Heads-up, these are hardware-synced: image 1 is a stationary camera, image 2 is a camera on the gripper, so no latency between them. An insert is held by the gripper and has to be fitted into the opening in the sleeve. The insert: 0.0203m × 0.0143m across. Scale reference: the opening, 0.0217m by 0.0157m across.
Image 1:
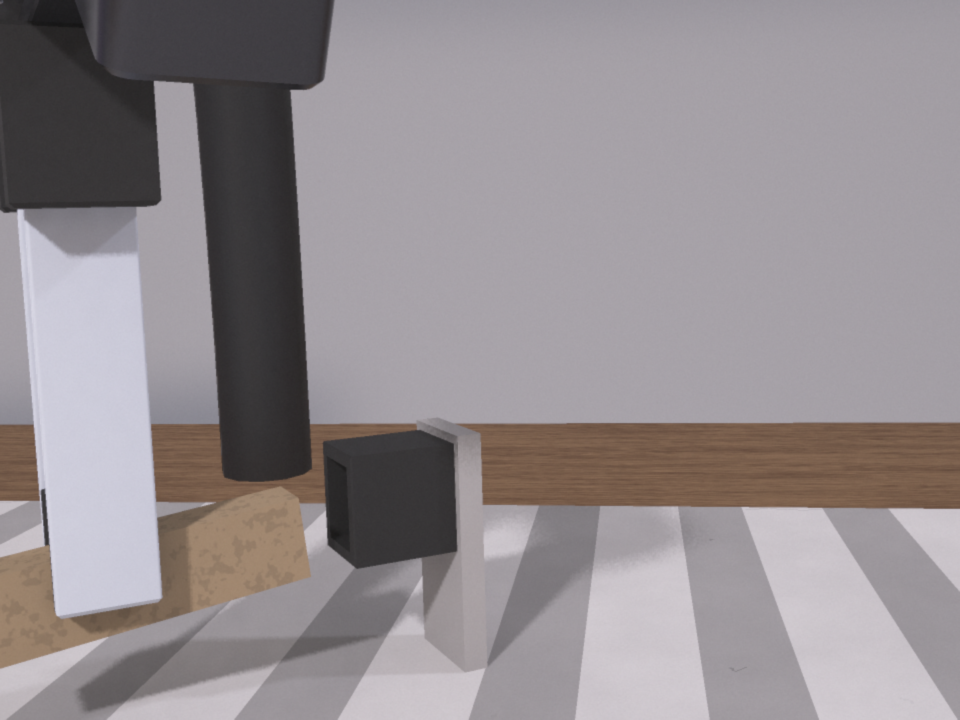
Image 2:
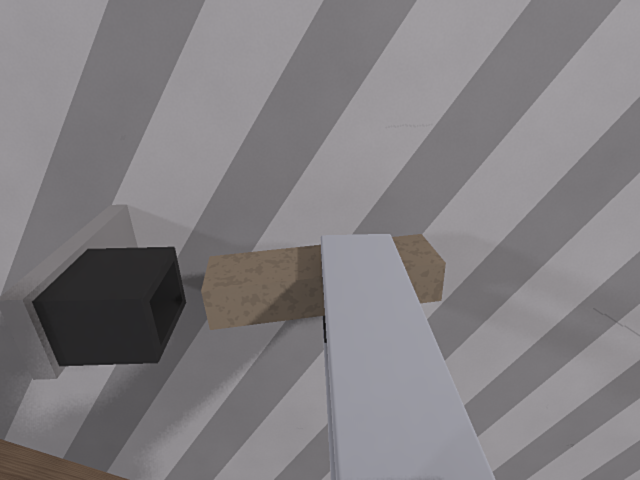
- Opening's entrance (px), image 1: (338, 503)
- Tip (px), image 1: (295, 530)
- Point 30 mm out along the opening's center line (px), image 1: (219, 520)
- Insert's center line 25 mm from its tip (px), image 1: (196, 557)
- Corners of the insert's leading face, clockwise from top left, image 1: (280, 486), (298, 498), (311, 576), (292, 561)
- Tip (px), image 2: (209, 291)
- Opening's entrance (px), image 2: (167, 301)
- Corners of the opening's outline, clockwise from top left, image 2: (174, 260), (182, 300), (160, 346), (149, 301)
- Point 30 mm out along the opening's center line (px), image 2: (267, 298)
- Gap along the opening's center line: 11 mm
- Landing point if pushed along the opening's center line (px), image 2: (174, 292)
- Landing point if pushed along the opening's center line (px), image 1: (338, 524)
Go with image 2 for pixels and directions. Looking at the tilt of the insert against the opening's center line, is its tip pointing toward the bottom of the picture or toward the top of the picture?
Down
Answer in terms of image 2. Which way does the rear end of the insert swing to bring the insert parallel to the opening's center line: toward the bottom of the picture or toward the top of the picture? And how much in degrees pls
5° down
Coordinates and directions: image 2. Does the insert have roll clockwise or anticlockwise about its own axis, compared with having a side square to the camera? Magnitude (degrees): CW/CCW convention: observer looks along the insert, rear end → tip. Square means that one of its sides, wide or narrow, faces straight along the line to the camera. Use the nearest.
33° anticlockwise
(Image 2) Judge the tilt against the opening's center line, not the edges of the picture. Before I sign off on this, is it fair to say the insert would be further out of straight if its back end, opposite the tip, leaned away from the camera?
Yes
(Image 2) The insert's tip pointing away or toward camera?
toward
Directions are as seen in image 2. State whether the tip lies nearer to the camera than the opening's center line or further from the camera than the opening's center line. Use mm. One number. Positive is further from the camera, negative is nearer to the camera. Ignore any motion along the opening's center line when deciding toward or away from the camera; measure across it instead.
5
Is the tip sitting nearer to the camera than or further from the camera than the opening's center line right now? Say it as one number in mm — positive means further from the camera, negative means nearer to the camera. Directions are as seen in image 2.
5
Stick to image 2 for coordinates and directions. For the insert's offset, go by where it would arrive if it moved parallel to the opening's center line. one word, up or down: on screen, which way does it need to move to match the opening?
down
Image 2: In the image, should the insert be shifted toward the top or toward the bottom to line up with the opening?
Toward the bottom
